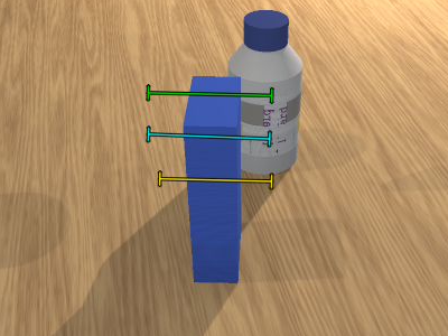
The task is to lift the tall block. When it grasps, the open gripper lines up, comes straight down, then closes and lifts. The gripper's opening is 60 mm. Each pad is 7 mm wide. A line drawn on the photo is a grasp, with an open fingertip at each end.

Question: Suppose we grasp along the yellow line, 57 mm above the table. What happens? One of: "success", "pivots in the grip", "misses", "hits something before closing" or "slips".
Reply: success
